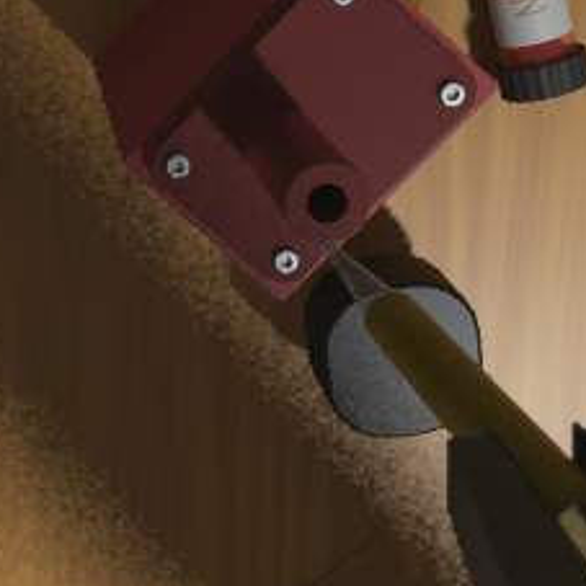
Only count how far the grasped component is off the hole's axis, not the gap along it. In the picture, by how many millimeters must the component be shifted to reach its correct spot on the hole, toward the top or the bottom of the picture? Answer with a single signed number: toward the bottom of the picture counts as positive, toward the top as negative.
-1.7 mm

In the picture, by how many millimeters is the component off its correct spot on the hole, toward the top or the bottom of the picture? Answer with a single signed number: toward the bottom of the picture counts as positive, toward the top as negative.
+1.7 mm

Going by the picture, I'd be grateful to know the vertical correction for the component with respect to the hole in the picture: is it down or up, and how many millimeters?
Up, 1.7 mm

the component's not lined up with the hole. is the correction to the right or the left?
to the right

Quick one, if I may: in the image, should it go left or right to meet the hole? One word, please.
right

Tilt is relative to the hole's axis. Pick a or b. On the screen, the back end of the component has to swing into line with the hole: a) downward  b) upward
a

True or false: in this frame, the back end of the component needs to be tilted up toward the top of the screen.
False

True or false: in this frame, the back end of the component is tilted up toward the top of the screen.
True
